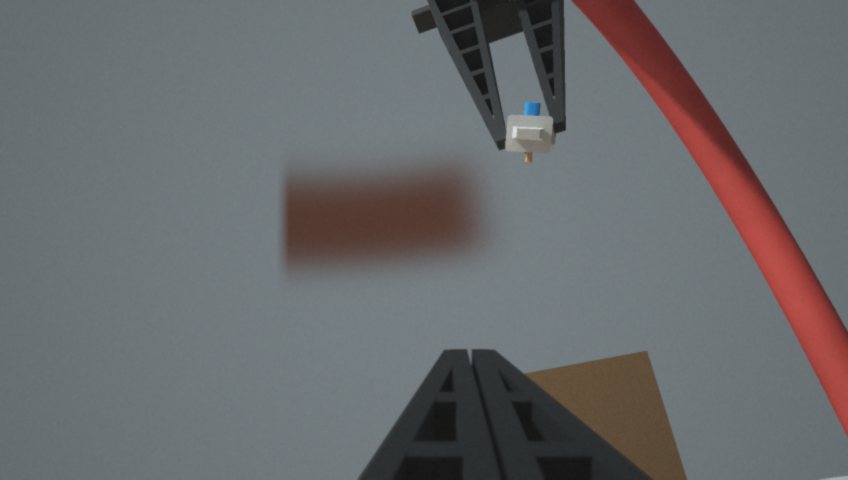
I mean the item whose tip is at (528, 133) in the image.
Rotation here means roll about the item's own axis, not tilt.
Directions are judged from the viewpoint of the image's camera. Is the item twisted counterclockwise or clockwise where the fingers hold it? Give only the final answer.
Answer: Clockwise
